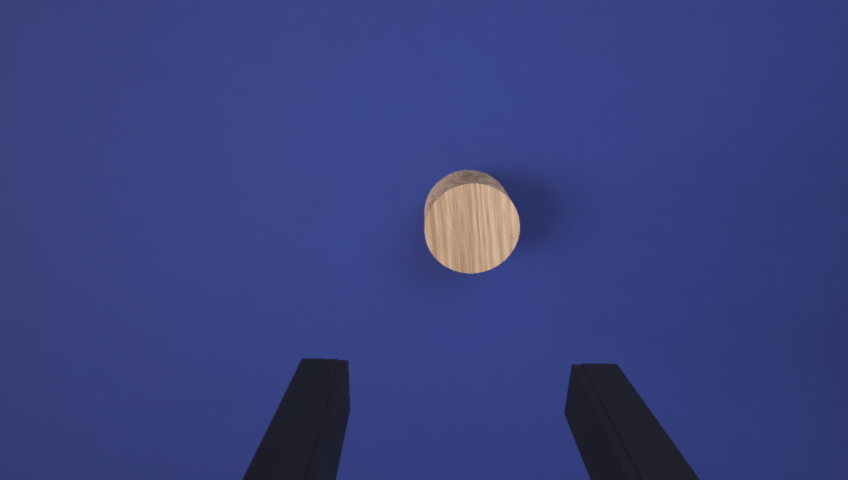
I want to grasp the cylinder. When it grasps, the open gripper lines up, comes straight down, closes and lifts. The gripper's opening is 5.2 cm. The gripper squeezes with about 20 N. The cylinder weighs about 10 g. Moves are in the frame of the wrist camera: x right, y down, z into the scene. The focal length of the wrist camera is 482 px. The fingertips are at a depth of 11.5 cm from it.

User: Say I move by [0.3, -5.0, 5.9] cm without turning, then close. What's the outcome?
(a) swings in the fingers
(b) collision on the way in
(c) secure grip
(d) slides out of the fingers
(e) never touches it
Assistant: c

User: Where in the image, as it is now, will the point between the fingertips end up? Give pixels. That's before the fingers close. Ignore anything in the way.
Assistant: [454, 199]
